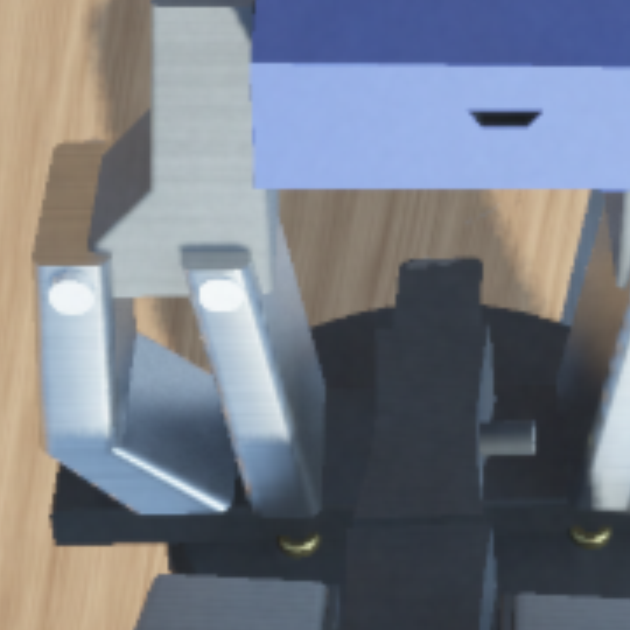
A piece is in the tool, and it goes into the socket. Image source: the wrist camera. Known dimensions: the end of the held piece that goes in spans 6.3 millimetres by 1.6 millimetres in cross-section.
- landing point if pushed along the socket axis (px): (434, 100)
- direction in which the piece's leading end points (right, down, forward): [-0.03, -0.52, 0.85]
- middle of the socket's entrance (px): (504, 119)
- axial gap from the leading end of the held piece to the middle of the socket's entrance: 0.0249 m
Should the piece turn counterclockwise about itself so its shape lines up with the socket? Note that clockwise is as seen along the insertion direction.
no
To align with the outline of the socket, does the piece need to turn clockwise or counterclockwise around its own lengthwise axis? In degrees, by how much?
clockwise, 5°
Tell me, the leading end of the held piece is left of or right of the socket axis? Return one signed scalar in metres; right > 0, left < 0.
-0.0059
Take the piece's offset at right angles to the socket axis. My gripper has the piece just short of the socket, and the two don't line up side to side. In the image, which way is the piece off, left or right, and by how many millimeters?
Left, 5.9 mm
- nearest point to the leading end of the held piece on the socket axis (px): (521, 285)
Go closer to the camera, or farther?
Farther.
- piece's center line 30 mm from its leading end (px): (425, 514)
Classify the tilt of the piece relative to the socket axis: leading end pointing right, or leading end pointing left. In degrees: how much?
right, 3°
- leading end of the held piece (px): (442, 266)
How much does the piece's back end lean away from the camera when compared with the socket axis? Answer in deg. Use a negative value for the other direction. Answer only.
-4
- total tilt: 5°
